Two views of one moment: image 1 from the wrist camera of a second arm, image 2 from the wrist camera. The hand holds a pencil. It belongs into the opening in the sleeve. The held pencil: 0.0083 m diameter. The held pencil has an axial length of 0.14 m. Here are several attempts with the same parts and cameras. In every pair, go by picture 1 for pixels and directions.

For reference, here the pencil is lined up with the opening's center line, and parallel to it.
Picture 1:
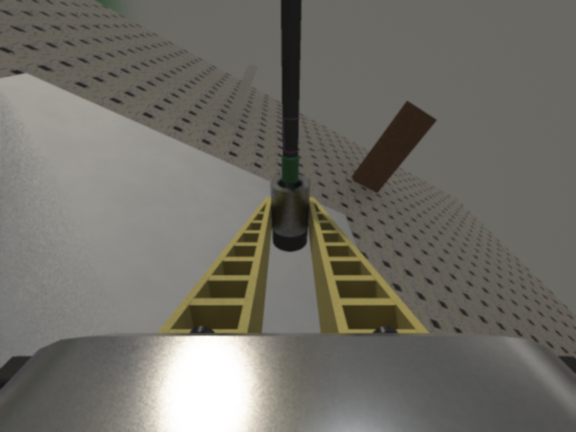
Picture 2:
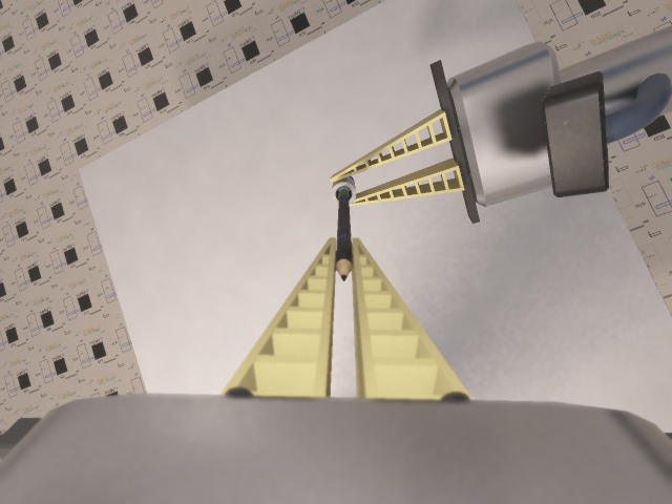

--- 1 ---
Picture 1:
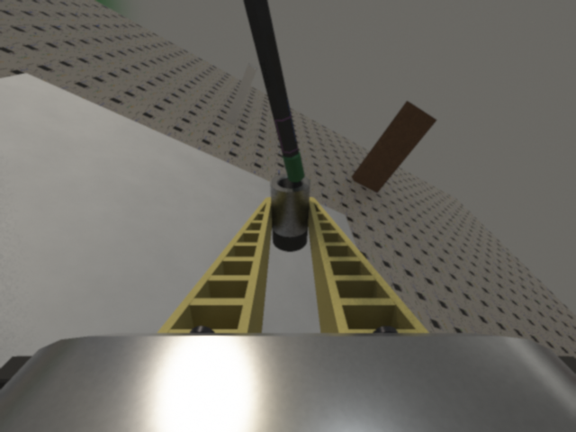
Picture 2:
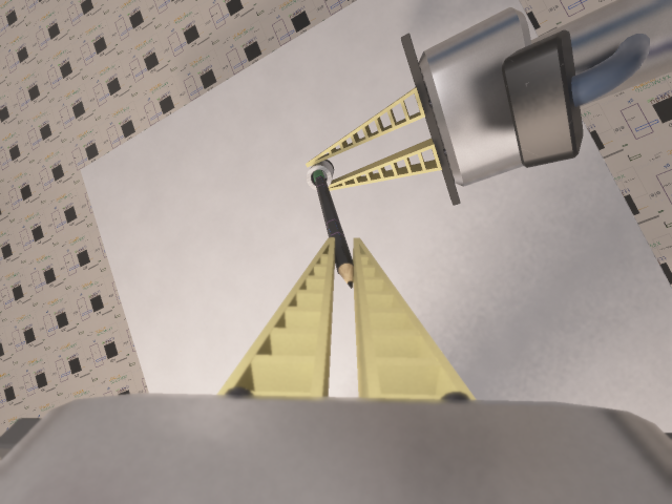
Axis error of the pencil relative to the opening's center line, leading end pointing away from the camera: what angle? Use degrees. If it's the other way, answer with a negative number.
7

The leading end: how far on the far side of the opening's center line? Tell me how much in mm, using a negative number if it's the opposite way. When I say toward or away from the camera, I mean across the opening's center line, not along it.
-1.2

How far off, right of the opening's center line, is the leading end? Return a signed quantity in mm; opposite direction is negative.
3.2
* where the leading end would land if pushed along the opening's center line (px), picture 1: [296, 183]

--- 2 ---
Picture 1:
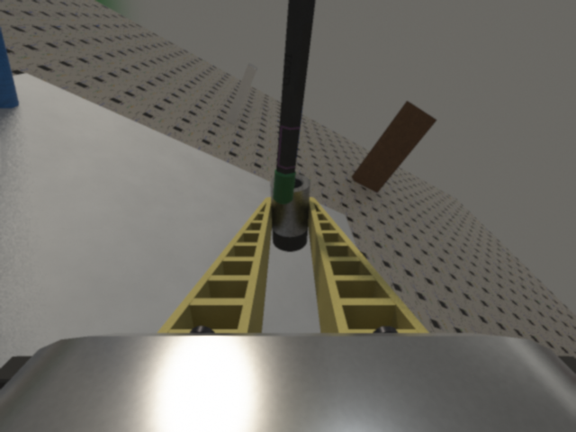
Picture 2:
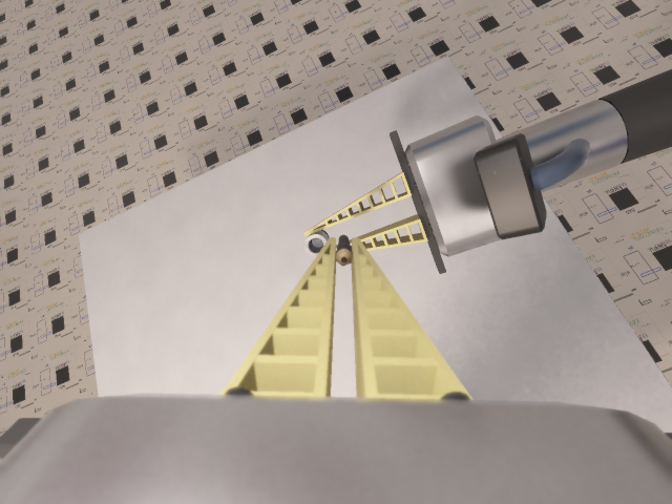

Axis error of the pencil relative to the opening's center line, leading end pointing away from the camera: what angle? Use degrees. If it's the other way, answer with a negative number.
2

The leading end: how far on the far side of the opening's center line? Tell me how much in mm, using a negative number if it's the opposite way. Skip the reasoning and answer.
-24.2

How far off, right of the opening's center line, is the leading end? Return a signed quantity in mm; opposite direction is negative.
-3.4
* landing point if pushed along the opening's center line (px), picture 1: [282, 209]

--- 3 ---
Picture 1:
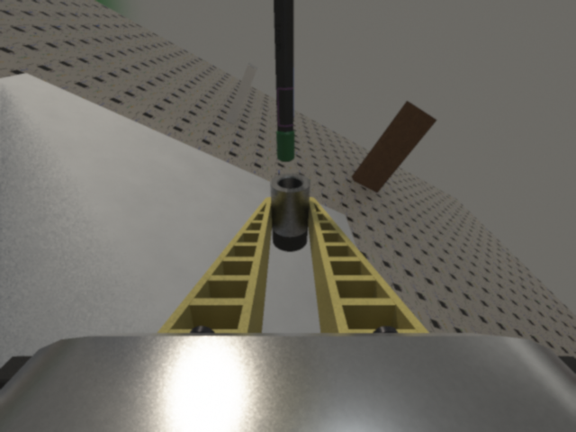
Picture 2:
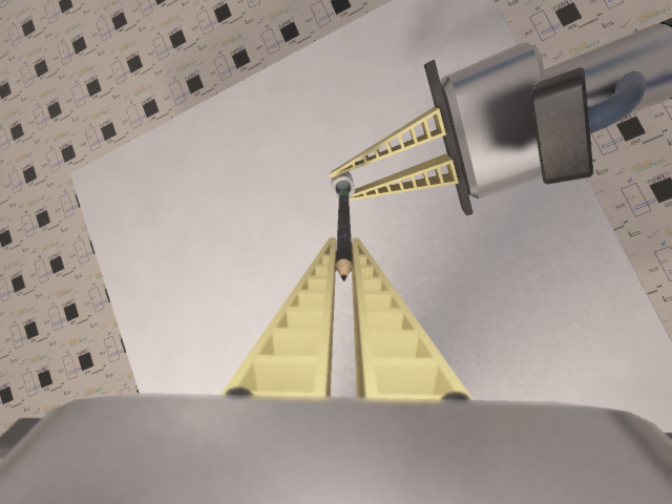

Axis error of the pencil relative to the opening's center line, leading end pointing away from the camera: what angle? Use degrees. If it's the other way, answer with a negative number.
-2

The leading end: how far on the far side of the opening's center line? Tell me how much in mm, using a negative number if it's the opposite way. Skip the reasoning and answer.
0.8

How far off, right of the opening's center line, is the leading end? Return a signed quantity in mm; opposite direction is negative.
-2.1
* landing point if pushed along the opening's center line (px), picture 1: [285, 181]

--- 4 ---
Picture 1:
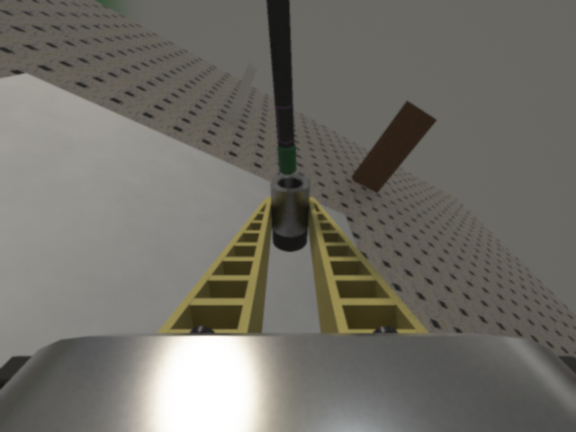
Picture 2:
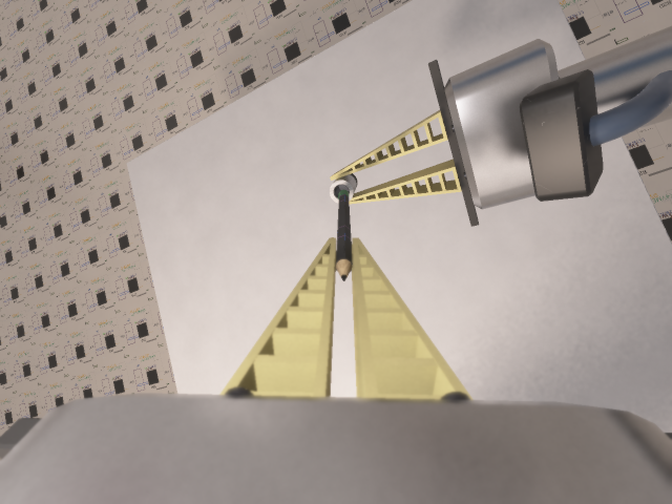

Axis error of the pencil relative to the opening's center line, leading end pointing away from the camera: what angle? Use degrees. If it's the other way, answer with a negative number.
7

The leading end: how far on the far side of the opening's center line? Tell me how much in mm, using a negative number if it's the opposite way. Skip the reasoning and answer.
-2.7

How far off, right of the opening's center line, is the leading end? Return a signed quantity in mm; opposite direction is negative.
-1.1
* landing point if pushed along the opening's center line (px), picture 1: [287, 184]

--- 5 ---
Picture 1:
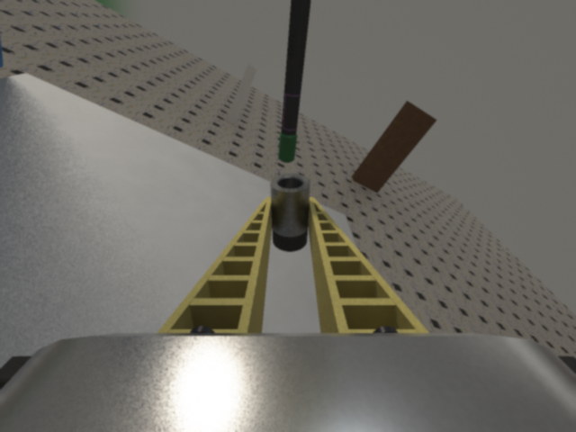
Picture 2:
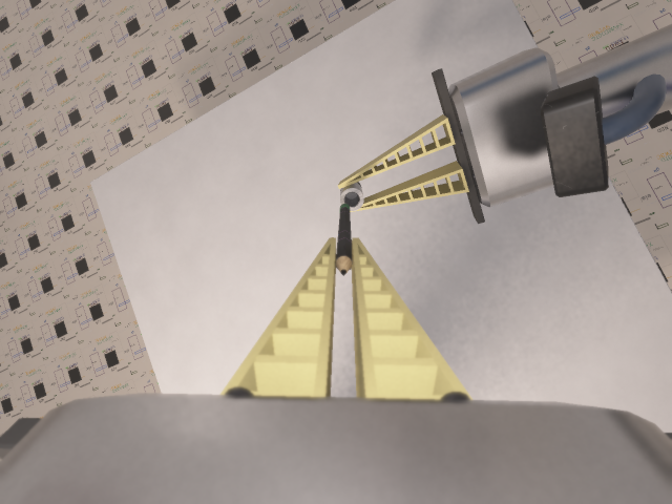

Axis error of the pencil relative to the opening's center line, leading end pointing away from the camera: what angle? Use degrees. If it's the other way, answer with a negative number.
2

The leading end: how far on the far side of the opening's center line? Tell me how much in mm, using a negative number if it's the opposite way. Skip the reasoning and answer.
7.4

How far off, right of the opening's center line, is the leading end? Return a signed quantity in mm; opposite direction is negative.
-2.0
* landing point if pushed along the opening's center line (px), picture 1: [286, 175]
